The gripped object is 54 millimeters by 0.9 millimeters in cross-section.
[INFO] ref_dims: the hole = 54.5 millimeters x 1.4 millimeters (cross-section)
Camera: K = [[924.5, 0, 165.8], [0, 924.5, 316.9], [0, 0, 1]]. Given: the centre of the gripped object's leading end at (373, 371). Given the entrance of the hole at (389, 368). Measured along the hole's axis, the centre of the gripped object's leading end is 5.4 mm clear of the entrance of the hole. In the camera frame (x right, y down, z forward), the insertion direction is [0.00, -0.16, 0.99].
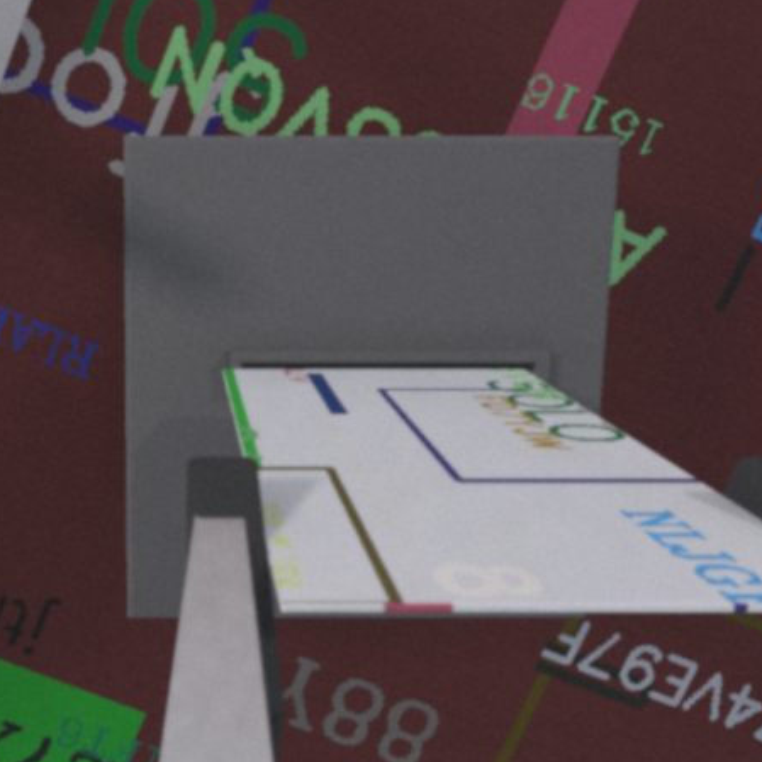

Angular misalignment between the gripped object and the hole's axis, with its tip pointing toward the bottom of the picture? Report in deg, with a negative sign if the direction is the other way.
-2

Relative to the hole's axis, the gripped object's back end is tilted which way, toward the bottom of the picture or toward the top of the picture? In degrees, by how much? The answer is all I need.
Down, 2°

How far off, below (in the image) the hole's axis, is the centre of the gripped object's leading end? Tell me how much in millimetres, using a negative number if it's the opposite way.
-0.6

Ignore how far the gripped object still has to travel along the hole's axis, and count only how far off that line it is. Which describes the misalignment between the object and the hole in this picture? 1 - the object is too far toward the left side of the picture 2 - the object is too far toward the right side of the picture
1

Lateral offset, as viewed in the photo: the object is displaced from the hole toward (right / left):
Left

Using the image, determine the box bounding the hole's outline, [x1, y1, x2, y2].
[247, 364, 530, 372]

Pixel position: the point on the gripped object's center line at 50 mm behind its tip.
(460, 467)

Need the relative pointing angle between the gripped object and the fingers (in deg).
25°

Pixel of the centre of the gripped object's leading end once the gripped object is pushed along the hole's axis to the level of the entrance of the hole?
(366, 365)

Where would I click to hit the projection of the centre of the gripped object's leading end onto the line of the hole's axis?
(396, 374)

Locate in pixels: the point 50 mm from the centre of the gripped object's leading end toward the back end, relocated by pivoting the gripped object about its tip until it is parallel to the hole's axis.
(461, 455)
